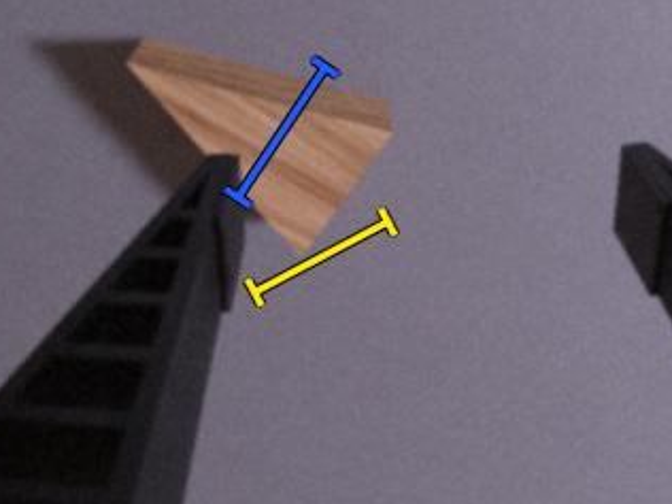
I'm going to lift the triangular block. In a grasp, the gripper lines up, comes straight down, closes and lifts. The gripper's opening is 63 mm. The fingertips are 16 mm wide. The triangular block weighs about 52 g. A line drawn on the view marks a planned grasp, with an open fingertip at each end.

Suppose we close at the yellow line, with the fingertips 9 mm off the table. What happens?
The fingers miss it, and close on air.
